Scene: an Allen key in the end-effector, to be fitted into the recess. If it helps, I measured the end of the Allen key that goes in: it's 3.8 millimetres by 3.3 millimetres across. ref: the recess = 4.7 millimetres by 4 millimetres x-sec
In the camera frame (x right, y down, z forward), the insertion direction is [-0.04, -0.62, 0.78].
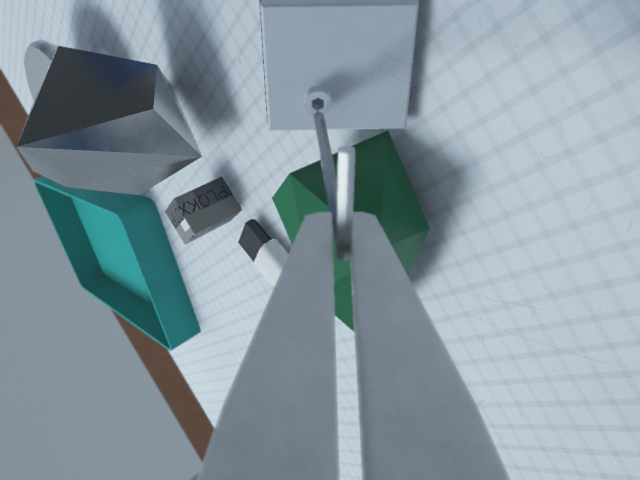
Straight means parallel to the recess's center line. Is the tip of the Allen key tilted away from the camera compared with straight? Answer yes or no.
yes
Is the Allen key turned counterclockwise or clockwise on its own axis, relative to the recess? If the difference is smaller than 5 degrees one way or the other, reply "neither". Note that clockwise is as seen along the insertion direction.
neither
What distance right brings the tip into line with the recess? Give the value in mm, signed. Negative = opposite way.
0
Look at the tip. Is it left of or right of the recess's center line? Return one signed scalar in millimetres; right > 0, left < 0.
0
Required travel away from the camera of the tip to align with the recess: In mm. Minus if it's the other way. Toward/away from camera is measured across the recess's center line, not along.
-3
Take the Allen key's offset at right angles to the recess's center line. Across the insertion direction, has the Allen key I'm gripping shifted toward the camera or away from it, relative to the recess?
It has shifted away from the camera.
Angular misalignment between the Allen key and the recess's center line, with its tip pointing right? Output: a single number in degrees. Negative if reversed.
-2.6
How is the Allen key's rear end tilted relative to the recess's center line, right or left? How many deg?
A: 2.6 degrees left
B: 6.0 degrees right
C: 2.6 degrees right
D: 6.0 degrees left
C
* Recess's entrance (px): x=318, y=104
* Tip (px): x=318, y=116
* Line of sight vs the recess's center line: 25.2 degrees
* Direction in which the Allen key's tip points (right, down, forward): [-0.08, -0.59, 0.80]
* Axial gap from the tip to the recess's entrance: 2 mm
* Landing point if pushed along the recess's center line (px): x=318, y=112
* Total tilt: 3.2 degrees
